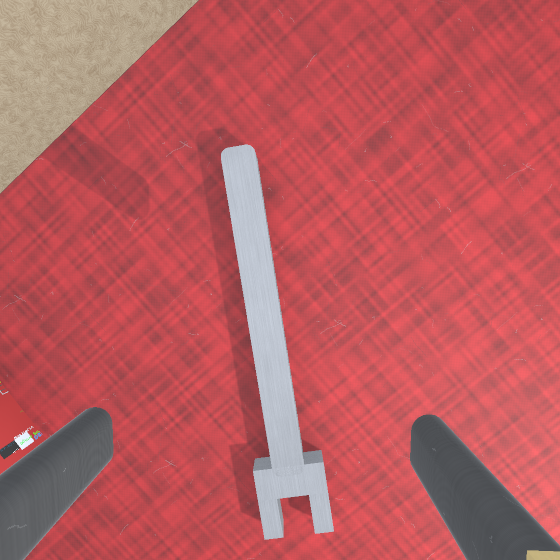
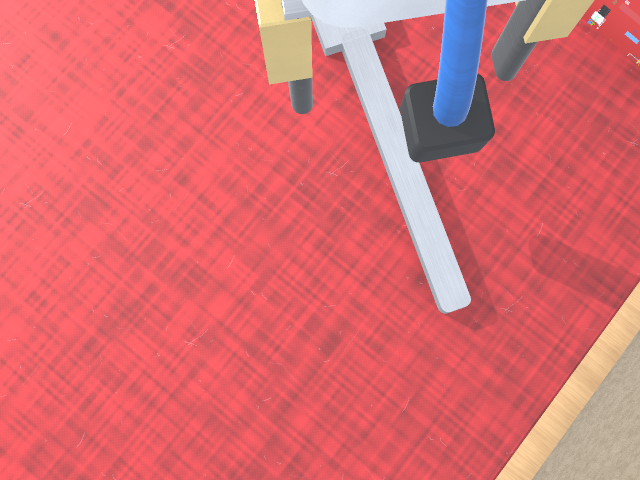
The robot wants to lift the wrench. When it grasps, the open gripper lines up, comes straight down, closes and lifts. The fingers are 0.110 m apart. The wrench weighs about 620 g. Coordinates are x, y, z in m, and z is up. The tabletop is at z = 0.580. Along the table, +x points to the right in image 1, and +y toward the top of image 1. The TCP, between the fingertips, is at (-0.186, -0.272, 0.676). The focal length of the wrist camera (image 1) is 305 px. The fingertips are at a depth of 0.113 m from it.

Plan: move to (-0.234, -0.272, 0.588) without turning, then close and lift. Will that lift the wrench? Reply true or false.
false

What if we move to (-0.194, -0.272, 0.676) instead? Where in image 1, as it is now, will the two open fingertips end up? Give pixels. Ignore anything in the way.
(92, 436) and (388, 444)

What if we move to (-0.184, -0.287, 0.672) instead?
(125, 468) and (409, 475)

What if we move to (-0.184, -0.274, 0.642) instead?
(158, 400) and (387, 405)

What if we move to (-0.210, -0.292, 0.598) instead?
(148, 394) and (321, 398)
